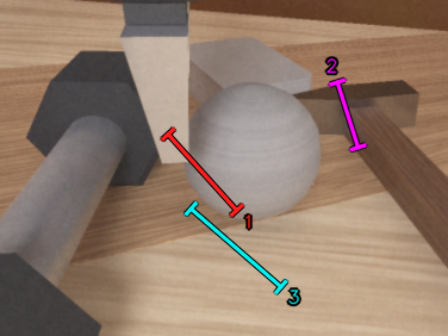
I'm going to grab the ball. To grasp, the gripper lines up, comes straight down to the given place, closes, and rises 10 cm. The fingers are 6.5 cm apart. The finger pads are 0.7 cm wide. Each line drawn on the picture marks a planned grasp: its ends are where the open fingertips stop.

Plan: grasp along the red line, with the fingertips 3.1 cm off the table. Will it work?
No
